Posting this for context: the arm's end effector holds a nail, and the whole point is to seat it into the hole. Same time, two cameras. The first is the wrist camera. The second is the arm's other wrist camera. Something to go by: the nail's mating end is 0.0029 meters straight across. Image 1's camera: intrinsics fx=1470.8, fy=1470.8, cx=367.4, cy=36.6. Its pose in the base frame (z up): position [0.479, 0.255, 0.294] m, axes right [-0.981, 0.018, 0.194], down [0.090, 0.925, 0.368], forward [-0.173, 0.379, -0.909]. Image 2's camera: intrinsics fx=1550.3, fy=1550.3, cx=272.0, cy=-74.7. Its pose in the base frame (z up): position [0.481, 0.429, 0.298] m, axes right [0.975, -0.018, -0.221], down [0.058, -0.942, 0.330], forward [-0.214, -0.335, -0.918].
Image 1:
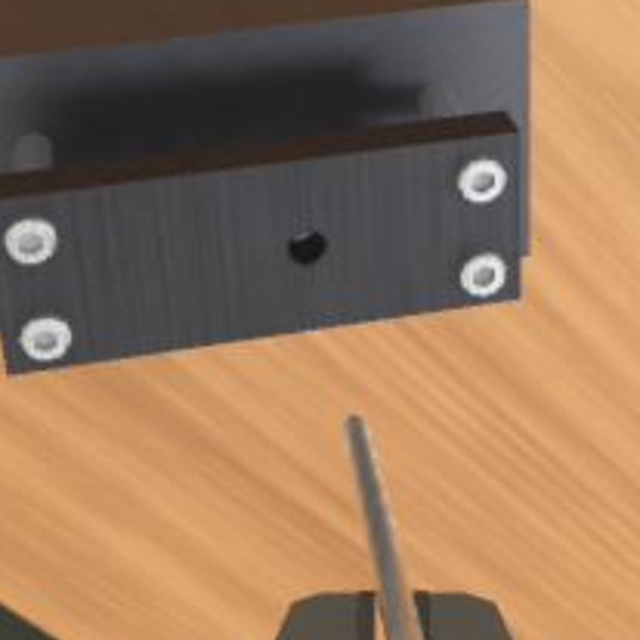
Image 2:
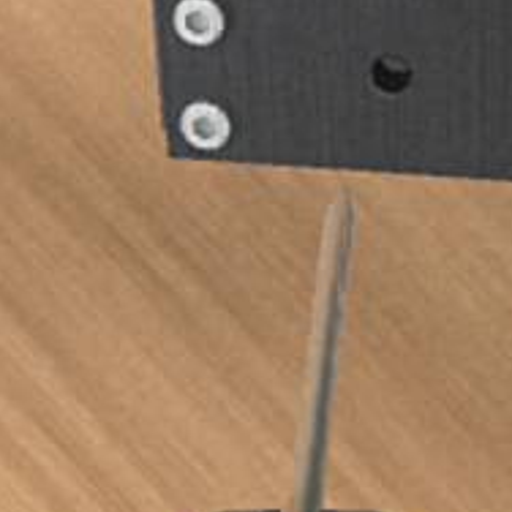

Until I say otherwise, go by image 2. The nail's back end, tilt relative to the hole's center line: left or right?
right

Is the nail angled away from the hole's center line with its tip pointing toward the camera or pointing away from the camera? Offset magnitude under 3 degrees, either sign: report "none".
toward

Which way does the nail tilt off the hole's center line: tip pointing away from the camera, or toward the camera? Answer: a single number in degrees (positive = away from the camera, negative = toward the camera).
-14

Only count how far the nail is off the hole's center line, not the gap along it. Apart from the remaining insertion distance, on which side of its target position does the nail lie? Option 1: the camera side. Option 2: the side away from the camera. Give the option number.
1
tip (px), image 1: (351,415)
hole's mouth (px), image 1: (307,249)
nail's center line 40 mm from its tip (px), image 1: (393,590)
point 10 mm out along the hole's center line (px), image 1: (319,291)
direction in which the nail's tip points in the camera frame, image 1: [-0.09, -0.10, 0.99]
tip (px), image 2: (343,185)
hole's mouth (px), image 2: (390,77)
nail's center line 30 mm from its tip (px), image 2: (313,444)
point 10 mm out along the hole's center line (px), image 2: (376,114)
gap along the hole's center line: 31.2 mm
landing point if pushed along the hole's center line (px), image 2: (391,56)
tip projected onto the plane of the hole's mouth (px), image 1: (306,268)

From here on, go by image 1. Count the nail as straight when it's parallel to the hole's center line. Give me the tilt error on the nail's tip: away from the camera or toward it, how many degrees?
Away from the camera, 17°

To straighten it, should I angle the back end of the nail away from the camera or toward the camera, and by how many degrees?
Away from the camera, 17 degrees

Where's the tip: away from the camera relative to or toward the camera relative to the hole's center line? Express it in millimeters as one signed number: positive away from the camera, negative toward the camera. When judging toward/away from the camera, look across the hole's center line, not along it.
2.6
